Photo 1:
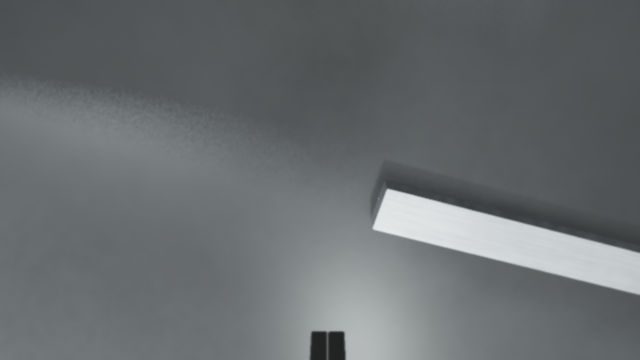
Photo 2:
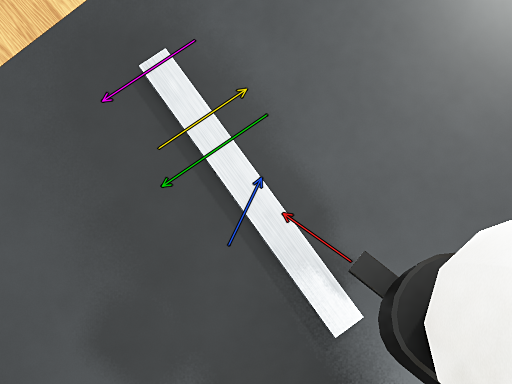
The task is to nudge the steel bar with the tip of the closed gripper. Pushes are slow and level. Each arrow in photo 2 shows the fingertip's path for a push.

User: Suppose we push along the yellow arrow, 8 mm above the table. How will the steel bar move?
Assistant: It slides, and turns clockwise by about 25° (seen from above).
